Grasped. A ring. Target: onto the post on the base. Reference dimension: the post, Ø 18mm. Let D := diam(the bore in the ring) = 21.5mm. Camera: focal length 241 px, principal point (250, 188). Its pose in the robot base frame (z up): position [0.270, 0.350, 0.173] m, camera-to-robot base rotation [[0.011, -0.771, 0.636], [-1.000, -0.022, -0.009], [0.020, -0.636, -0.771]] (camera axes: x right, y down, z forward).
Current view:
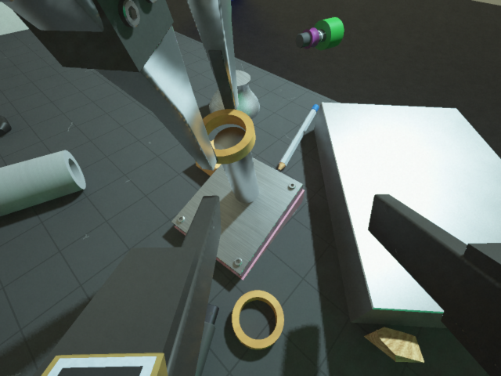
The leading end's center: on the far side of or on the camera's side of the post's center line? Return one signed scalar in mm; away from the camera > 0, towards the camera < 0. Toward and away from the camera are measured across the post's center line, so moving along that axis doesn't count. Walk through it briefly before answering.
Leading end at (226, 140), post at (230, 140)
Gap along the axis ≈ 1.3 mm
Pushed straight on, it lands at (227, 141)
Its miss has a component of 0.5 px towards the camera
Scale that way ≈ 1.52 px/mm
Offset = 0.5 / 1.52 = 0.3 mm
So: -0.3

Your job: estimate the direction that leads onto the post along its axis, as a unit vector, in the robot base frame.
[0.20, -0.14, -0.97]

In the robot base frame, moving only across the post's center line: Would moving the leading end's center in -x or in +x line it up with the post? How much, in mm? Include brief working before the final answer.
Move right ≈ 2.0 mm, along [0.26, -0.95, 0.19]
Move away from the camera ≈ 0.3 mm, along [0.95, 0.29, 0.15]
x: 2.0 × 0.26 + 0.3 × 0.95 = 0.8 mm
So: 0.8 mm +x

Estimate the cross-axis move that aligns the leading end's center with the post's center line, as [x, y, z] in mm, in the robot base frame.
[0.8, -1.8, 0.4]

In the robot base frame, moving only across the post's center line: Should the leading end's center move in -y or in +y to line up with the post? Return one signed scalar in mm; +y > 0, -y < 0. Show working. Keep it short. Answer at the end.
Move right ≈ 2.0 mm, along [0.26, -0.95, 0.19]
Move away from the camera ≈ 0.3 mm, along [0.95, 0.29, 0.15]
y: 2.0 × -0.95 + 0.3 × 0.29 = -1.8 mm
So: -1.8

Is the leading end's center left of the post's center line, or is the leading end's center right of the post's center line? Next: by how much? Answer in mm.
2.0 mm left

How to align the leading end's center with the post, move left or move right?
right

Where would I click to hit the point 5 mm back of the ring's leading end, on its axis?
(224, 133)

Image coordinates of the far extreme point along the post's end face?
(226, 127)

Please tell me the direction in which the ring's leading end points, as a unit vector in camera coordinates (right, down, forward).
[0.13, 0.47, 0.88]

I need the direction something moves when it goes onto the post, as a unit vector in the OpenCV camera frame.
[0.13, 0.47, 0.87]

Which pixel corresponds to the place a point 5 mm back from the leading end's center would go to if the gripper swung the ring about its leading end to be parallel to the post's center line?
(224, 133)
